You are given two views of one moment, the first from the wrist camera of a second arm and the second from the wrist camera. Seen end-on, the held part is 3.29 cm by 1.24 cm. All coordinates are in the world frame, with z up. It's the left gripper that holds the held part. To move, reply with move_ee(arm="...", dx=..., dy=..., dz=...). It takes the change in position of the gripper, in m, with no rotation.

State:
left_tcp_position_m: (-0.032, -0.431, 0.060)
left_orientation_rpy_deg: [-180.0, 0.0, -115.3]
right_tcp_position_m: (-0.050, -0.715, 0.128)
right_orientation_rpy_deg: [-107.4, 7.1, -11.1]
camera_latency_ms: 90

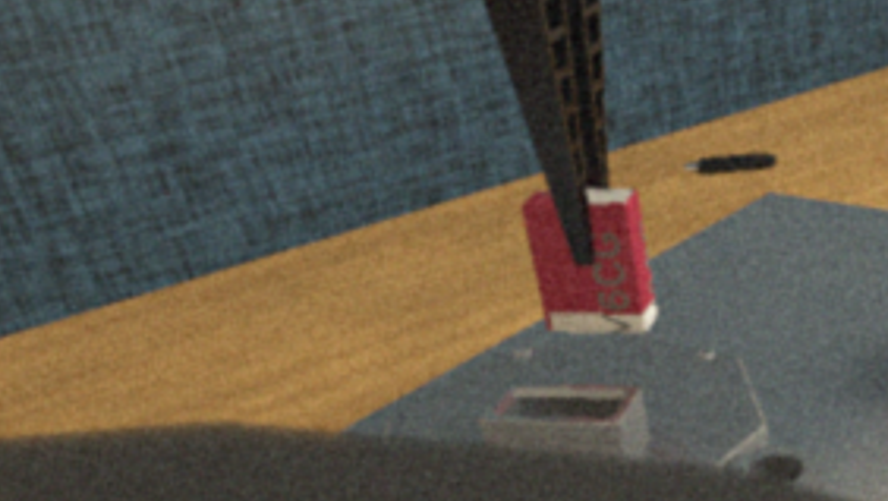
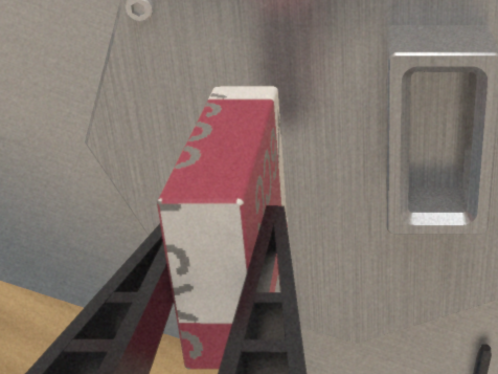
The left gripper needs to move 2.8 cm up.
move_ee(arm="left", dx=0.000, dy=0.000, dz=0.028)
